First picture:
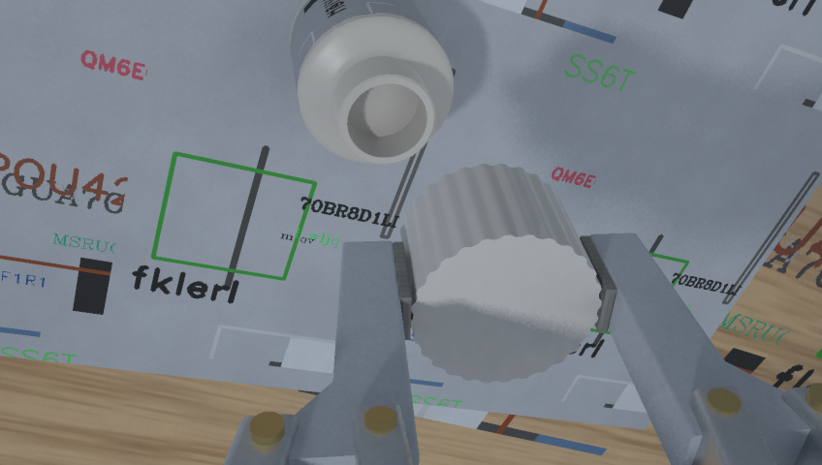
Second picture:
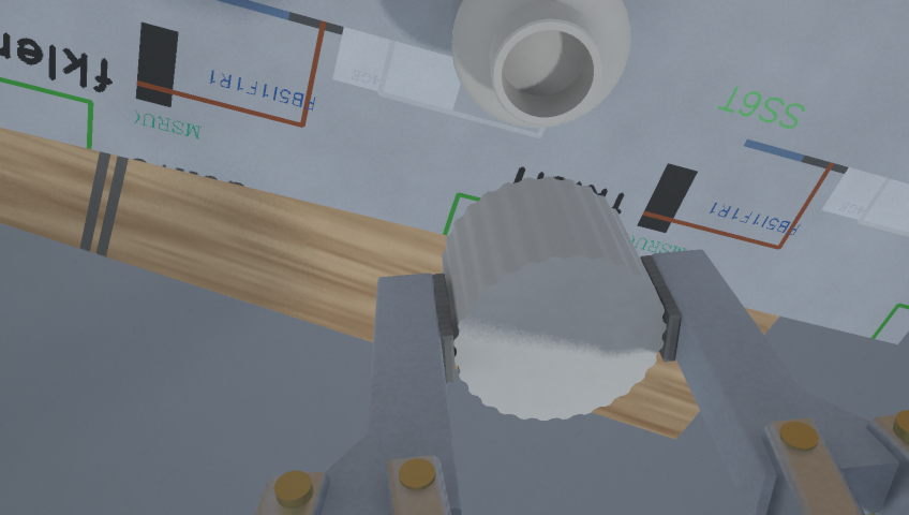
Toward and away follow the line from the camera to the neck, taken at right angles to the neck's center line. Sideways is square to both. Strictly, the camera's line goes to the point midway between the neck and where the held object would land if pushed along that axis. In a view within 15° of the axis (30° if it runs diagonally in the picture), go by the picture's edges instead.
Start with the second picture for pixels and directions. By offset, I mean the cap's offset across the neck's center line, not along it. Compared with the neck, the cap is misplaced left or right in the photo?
Left
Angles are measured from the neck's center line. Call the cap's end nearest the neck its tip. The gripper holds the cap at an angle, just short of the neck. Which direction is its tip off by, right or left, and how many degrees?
Left, 5 degrees
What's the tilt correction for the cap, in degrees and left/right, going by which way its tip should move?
5° right
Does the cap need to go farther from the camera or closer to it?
Closer to the camera, by 4.9 mm.
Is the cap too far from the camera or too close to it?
Too far from the camera, by 4.9 mm.
